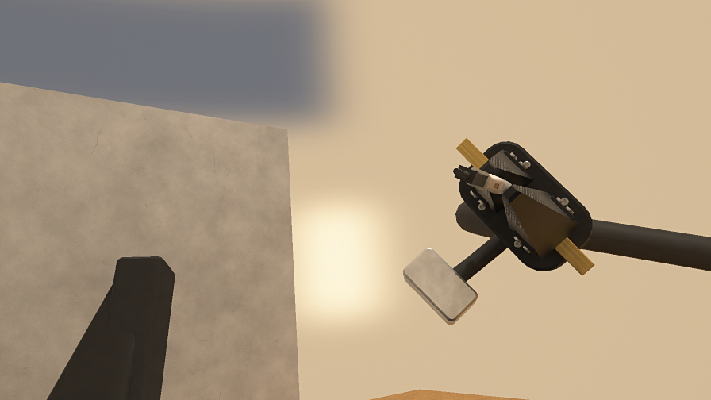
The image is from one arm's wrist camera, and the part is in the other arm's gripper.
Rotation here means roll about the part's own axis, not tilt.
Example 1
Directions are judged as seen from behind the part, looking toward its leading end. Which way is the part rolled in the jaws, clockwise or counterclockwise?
Clockwise
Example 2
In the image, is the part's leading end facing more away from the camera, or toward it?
Toward
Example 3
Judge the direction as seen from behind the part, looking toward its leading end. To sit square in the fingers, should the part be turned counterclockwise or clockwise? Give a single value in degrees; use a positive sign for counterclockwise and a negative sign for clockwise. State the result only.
21
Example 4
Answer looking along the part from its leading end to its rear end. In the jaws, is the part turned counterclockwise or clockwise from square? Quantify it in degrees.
Counterclockwise, 21°
